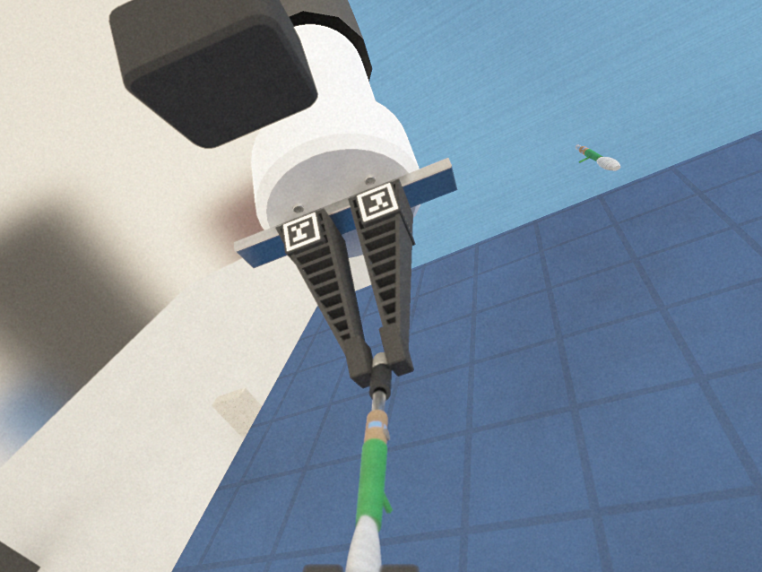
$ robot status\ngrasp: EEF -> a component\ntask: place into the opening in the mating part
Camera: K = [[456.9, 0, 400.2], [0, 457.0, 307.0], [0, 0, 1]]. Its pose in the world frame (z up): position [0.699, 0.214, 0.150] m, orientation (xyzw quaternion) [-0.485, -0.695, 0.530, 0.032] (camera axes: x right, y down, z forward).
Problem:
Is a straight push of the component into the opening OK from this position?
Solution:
Yes. It's lined up and straight, so guide it straight in.

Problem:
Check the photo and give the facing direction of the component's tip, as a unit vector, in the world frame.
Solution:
[-0.75, -0.65, -0.14]

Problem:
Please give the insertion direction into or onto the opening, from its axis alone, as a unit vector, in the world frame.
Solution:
[-0.75, -0.65, -0.15]
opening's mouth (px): [379, 392]
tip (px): [379, 395]
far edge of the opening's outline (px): [379, 398]
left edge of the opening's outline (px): [373, 392]
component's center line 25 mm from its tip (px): [375, 441]
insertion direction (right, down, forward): [0.00, -0.35, 0.94]
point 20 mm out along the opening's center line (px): [376, 427]
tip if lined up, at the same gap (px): [379, 395]
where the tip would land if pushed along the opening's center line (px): [379, 392]
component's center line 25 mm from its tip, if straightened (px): [375, 441]
